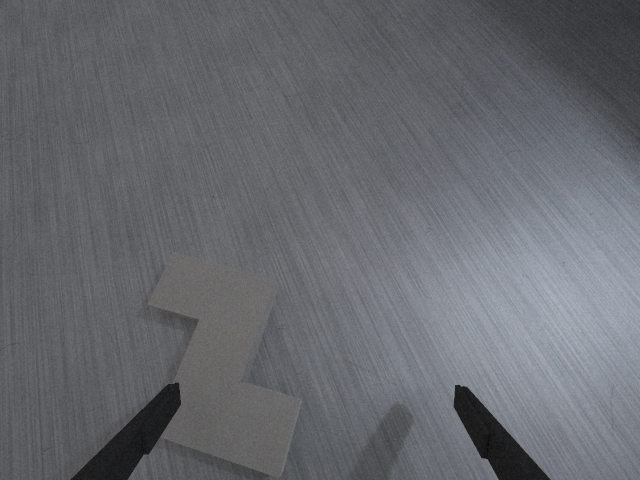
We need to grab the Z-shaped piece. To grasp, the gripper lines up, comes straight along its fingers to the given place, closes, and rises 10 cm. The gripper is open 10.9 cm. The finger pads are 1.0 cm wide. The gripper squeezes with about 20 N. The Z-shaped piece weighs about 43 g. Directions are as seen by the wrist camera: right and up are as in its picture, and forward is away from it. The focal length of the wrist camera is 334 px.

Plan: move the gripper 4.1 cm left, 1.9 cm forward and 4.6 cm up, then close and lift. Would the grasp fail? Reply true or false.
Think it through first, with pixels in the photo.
Open fingertips: [108, 273] and [345, 273]
Their height above the table: 2.4 cm
Way in: clear.
Between the pads: nothing. They close 1.1 cm short of it.
Answer: true

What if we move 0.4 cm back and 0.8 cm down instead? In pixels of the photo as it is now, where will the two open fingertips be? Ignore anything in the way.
[175, 418] and [458, 421]

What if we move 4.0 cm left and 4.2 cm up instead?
[80, 290] and [351, 290]

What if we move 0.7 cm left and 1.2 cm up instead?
[163, 363] and [436, 365]

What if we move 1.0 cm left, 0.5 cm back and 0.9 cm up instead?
[149, 375] and [431, 377]
